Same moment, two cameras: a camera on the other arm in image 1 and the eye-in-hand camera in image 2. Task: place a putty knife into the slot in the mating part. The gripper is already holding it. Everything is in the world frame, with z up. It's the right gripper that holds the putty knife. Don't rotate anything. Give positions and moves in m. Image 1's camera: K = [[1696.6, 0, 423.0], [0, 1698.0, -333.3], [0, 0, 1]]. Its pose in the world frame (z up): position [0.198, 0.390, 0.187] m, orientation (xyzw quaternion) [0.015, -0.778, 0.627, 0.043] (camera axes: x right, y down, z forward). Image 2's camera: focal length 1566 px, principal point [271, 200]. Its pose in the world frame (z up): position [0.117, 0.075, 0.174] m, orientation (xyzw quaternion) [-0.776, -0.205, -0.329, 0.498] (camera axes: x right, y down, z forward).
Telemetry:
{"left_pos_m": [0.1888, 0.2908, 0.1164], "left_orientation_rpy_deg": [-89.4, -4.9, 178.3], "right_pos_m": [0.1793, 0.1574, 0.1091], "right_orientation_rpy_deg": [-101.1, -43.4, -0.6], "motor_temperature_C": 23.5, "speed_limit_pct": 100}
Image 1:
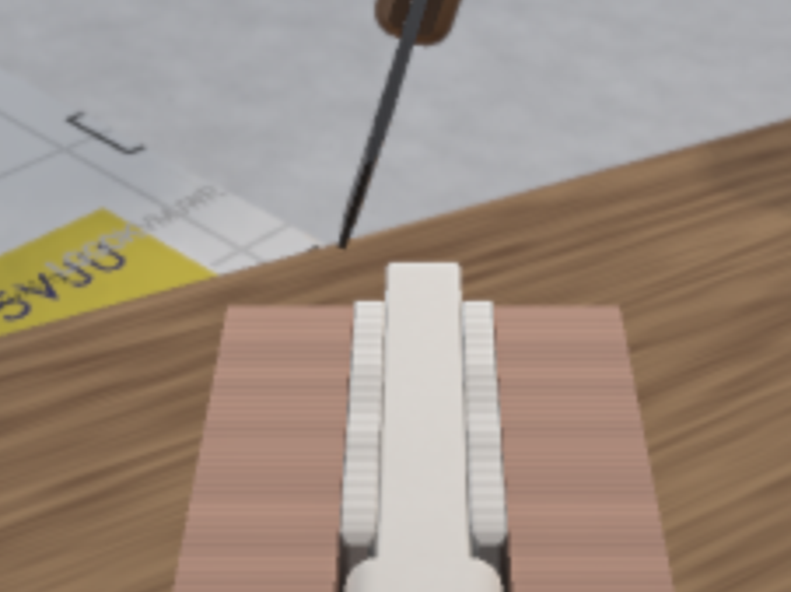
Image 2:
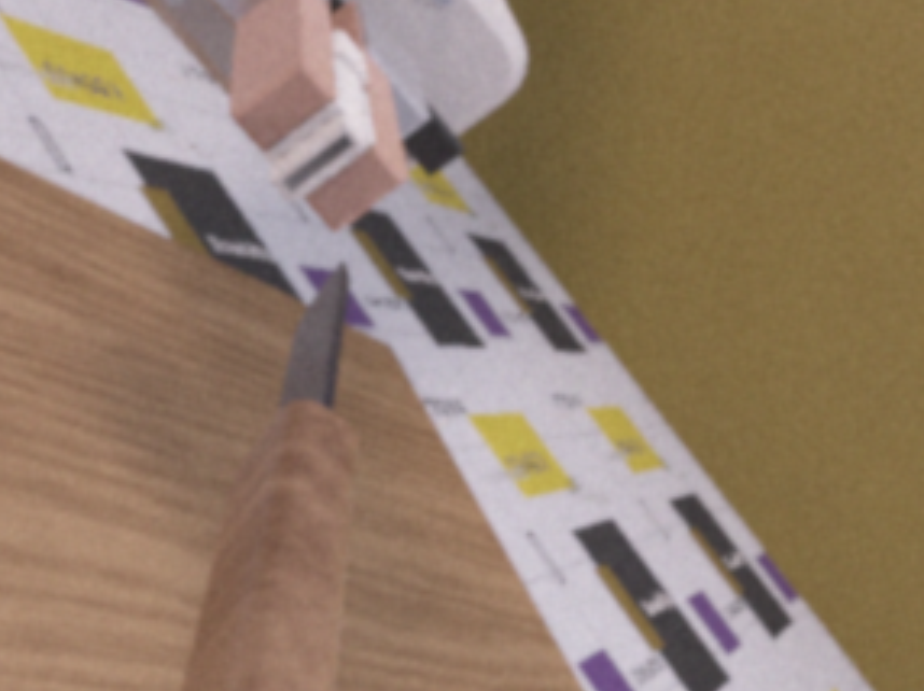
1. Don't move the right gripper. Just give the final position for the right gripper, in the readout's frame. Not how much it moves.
[0.1793, 0.1574, 0.1091]
